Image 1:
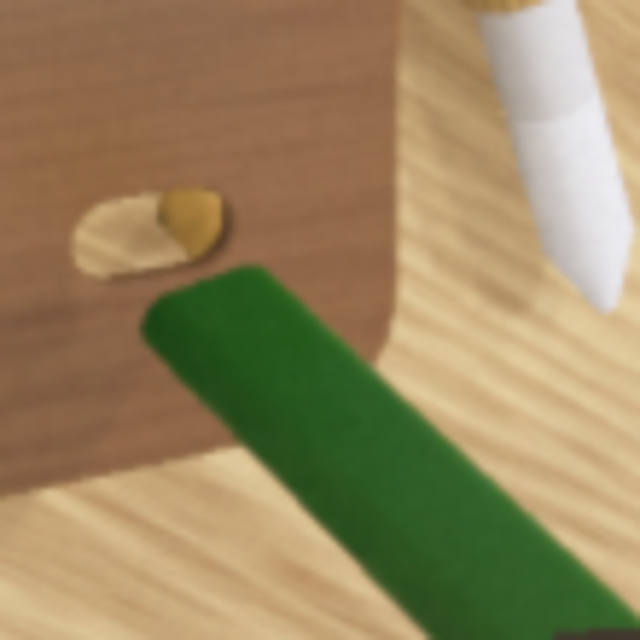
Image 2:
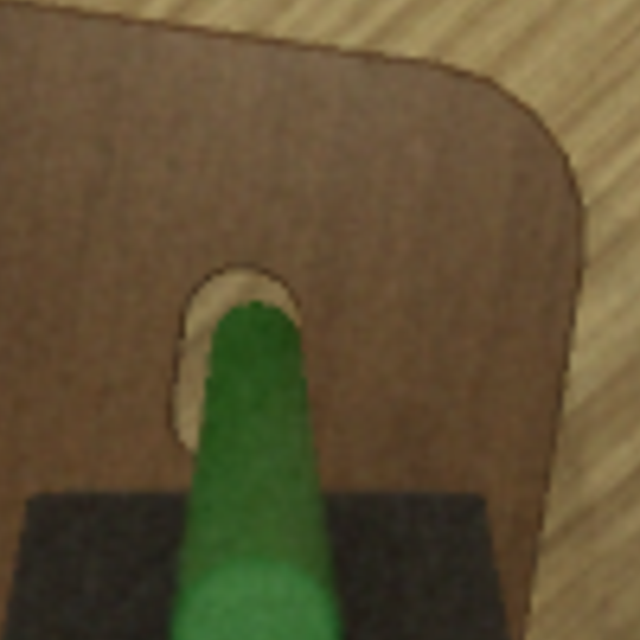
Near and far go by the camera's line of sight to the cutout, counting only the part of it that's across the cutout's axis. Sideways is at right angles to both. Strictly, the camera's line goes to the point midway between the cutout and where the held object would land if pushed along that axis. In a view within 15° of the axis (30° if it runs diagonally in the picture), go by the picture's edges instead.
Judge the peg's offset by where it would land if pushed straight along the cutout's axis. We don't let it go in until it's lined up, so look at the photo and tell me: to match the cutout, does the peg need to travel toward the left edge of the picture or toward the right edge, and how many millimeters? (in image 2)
Toward the left edge, 1.3 mm
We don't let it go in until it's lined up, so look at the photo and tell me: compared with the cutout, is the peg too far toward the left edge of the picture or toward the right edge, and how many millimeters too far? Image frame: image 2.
Toward the right edge, 1.3 mm
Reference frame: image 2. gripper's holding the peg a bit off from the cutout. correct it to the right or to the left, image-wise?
to the left
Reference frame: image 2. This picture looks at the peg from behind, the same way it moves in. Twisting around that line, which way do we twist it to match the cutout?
Clockwise.
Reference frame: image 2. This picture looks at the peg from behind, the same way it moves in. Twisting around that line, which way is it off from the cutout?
Counterclockwise.
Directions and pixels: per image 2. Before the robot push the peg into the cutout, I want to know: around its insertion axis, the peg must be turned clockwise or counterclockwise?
Clockwise
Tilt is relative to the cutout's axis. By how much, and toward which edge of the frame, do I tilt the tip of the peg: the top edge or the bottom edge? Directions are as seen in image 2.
3° toward the top edge
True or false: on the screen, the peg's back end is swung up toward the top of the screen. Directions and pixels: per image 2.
True
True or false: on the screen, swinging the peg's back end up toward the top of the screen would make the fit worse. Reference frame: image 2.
True
